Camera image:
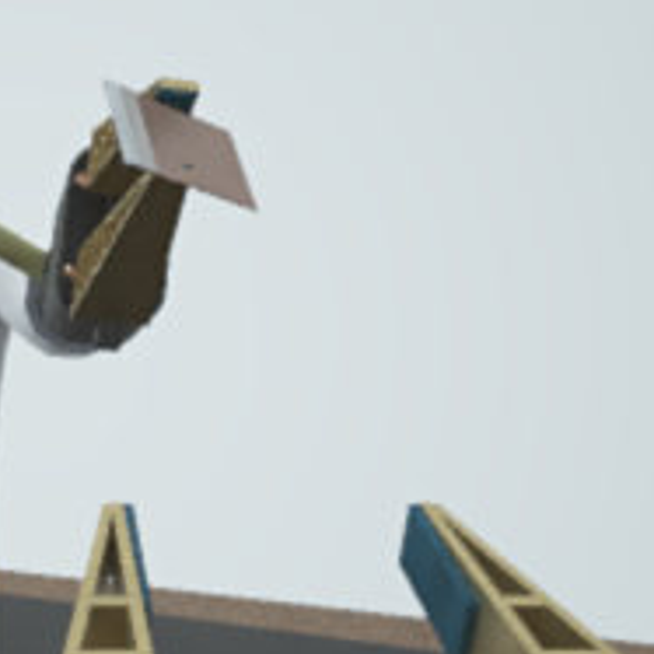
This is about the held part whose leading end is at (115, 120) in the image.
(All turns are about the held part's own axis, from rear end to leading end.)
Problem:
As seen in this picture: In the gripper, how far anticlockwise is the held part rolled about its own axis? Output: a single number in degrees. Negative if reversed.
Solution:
+27
